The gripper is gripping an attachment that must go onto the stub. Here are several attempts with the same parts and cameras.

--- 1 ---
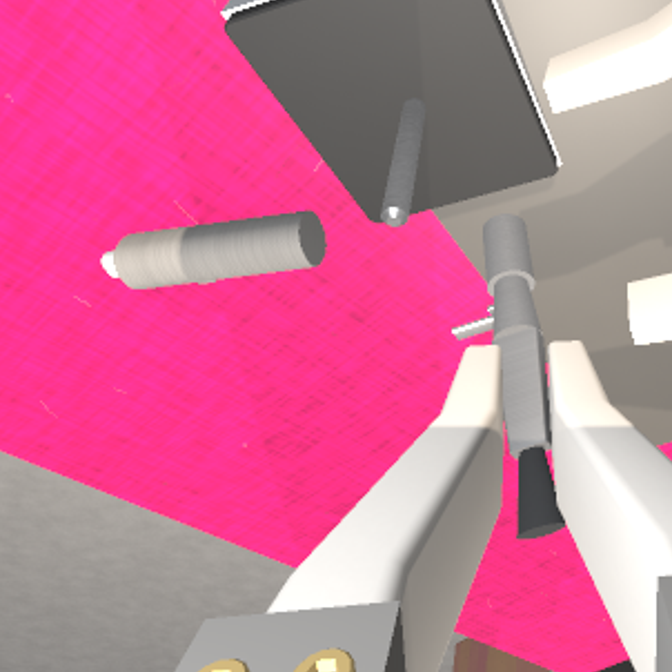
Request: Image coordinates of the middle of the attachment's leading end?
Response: (504, 228)
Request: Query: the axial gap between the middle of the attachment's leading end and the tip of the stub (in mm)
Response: 1

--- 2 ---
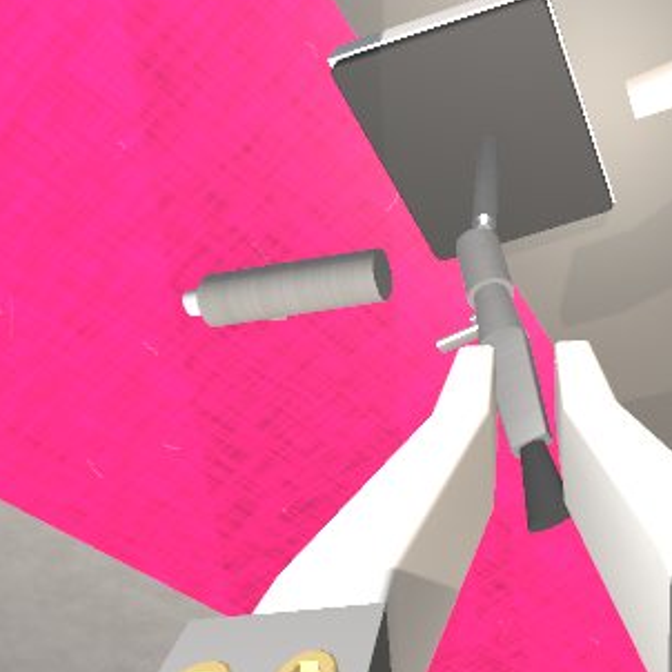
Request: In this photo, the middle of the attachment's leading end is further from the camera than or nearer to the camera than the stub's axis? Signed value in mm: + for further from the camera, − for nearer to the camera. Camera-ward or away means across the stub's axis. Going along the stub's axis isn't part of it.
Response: -2
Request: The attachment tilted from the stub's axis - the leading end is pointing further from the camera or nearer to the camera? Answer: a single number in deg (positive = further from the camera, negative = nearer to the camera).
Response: -3
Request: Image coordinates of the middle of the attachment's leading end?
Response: (477, 243)
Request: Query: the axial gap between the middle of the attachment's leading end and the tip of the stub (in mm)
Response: 9

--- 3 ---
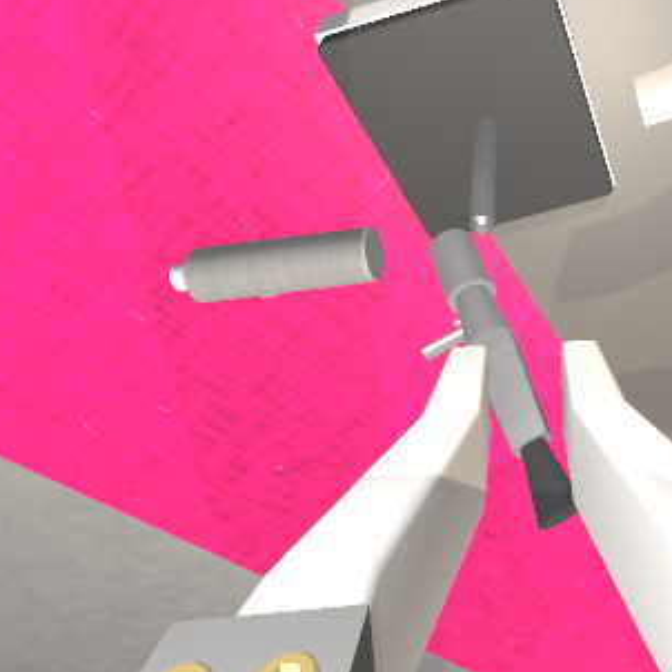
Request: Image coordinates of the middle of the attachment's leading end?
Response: (451, 245)
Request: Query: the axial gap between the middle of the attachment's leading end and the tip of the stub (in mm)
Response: 6

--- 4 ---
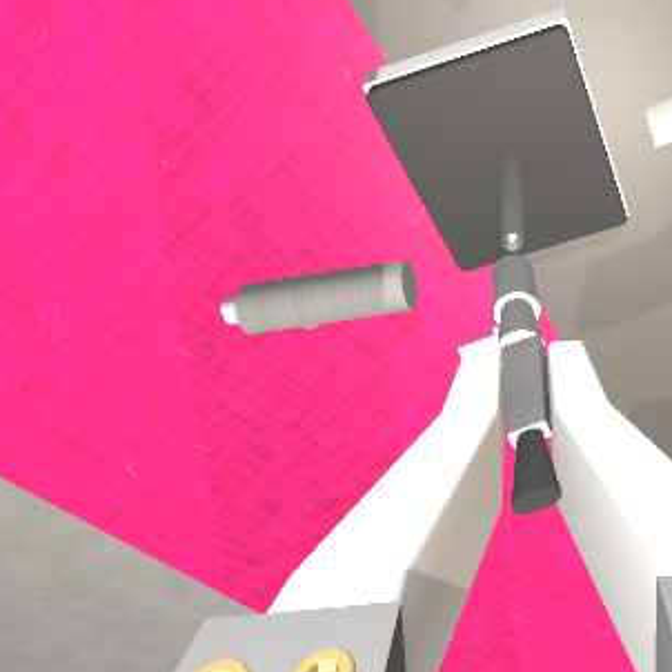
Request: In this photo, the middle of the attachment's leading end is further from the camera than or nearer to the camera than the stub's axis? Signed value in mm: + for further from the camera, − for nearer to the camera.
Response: -3
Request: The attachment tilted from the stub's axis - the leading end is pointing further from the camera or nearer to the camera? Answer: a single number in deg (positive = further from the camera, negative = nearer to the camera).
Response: 9
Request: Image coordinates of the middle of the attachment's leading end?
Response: (512, 272)
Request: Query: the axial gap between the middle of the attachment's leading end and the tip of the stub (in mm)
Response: 15

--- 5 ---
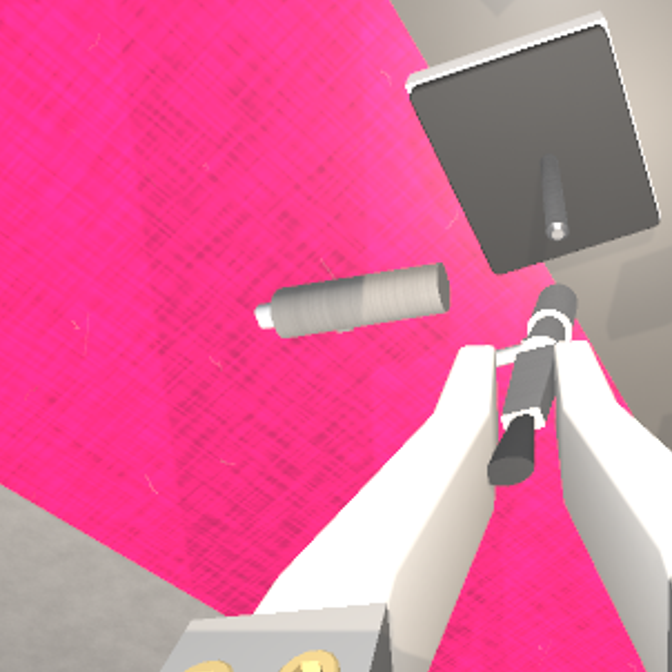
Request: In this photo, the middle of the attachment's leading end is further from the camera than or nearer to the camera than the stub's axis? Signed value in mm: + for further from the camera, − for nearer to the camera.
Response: 9
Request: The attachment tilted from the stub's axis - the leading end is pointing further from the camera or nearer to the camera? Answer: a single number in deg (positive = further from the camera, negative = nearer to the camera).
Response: 18
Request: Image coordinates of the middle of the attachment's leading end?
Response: (557, 302)
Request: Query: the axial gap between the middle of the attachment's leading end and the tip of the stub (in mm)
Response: 20

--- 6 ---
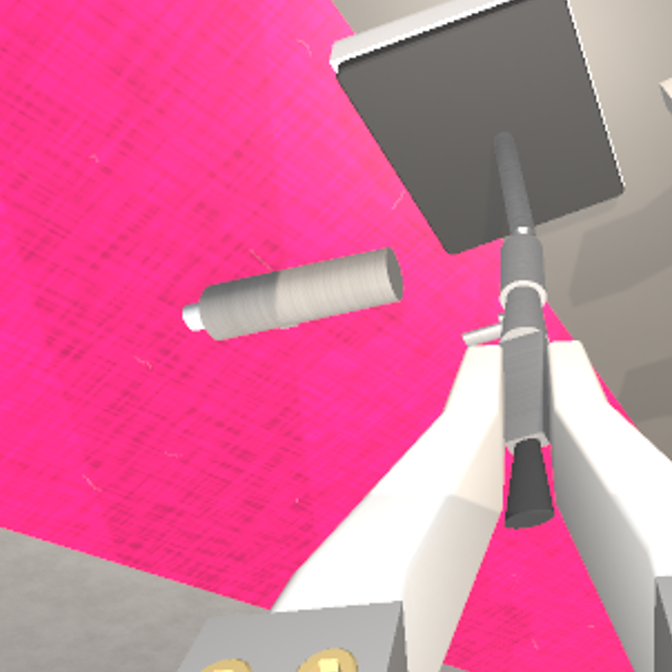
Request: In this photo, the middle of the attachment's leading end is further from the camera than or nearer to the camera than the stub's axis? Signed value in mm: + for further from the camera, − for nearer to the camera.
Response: 0
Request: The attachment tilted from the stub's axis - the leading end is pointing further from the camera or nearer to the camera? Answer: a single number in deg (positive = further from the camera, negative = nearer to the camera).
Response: 7
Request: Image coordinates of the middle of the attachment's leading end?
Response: (521, 249)
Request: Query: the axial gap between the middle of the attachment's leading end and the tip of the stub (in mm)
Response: 4

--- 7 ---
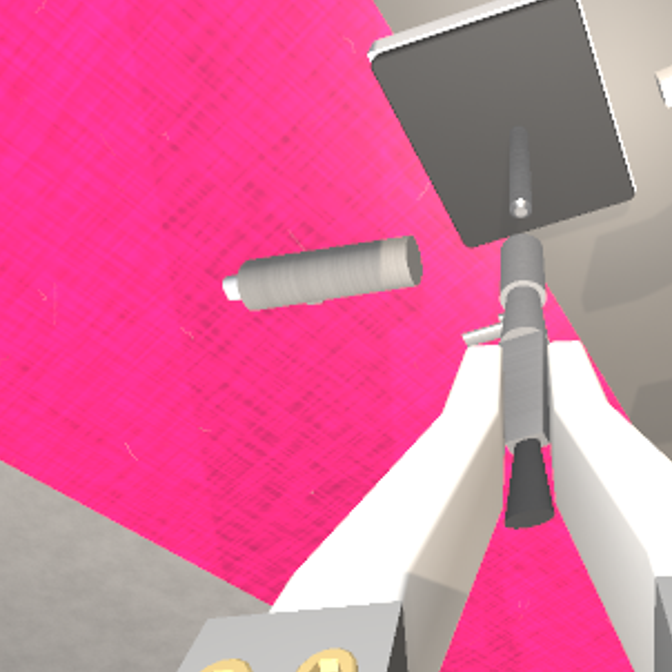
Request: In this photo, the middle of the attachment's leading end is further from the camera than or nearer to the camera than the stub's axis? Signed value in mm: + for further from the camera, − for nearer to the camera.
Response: 0
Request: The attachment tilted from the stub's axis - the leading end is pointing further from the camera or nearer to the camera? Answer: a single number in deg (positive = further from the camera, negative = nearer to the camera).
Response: 0
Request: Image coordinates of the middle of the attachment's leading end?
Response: (521, 249)
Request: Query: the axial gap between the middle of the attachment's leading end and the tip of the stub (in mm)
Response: 18

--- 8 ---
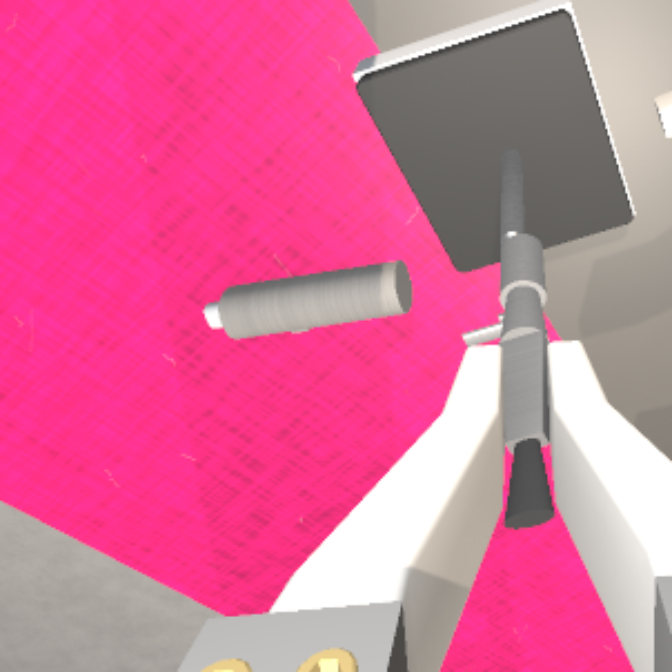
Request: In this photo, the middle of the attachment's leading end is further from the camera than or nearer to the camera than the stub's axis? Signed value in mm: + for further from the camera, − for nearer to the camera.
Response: -2
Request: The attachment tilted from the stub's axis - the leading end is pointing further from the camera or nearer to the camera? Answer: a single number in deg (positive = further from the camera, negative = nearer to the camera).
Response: 0
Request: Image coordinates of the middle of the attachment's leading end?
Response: (521, 249)
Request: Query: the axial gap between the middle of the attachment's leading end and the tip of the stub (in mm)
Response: 5
